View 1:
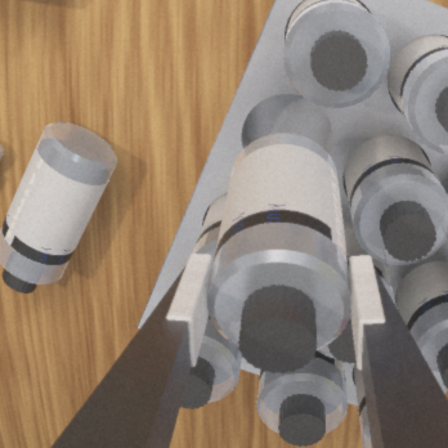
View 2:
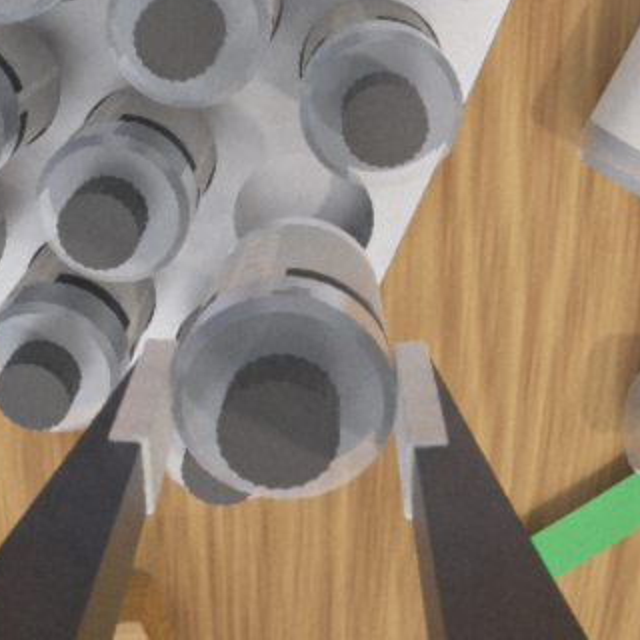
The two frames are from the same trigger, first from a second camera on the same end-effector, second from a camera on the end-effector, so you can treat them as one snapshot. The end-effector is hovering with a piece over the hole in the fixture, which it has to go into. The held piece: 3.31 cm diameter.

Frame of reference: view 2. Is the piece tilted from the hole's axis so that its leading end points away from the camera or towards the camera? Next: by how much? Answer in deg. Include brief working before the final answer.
Leading end at [297, 292]
50 mm back along its center line: [287, 368]
If it were straight, that would be at [290, 410]
The difference has a component of 39.4 px towards the camera
At about 5.25 px/mm, that's 39.4 / 5.25 = 7.5 mm
Its back end leans asin(7.5 / 50) = 9° that way, so its leading end points away from the camera
=> 9 degrees away
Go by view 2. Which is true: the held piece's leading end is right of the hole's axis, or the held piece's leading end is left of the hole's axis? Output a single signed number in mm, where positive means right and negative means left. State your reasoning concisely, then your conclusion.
Leading end at [297, 292], hole at [303, 219]
Gap along the axis ≈ 46.3 mm
Pushed straight in, it lands at [302, 219]
Its miss has a component of 1.4 px left
Scale that way ≈ 4.02 px/mm
Offset = 1.4 / 4.02 = 0.3 mm
=> -0.3
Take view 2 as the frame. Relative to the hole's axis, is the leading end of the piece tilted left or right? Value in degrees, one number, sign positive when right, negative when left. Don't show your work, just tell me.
1
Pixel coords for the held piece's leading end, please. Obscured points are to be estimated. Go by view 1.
[284, 177]
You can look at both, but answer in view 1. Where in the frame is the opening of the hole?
[287, 138]
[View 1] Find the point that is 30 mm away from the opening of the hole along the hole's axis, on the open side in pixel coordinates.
[285, 162]
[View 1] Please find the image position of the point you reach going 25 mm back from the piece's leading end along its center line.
[282, 218]
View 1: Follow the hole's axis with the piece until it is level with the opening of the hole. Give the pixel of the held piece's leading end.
[288, 138]
